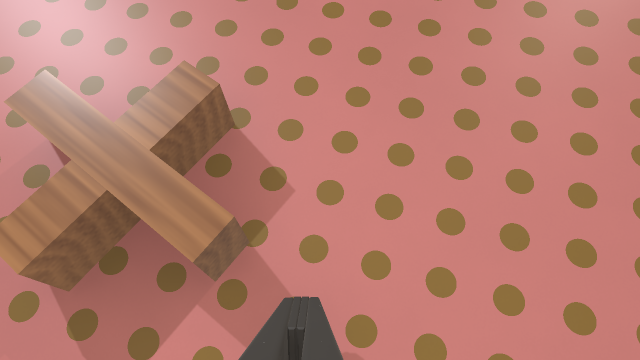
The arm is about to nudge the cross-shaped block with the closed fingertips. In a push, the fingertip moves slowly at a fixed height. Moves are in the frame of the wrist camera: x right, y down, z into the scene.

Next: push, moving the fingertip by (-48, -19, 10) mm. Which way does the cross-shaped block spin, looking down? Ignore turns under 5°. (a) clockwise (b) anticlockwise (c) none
a

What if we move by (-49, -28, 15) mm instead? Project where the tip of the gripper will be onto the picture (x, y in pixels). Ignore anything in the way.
(171, 227)
